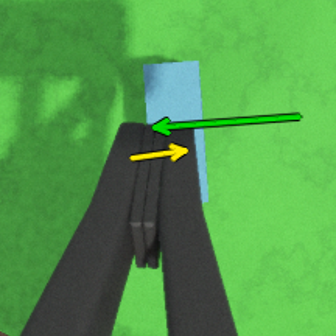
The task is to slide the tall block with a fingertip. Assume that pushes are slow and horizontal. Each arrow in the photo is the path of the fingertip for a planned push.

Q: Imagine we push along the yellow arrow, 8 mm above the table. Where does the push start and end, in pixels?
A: From [132, 158] to [184, 150]

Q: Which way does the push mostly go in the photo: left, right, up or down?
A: right

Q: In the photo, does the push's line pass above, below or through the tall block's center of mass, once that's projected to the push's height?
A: Below it

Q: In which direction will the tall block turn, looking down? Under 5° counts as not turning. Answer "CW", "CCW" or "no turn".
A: CCW
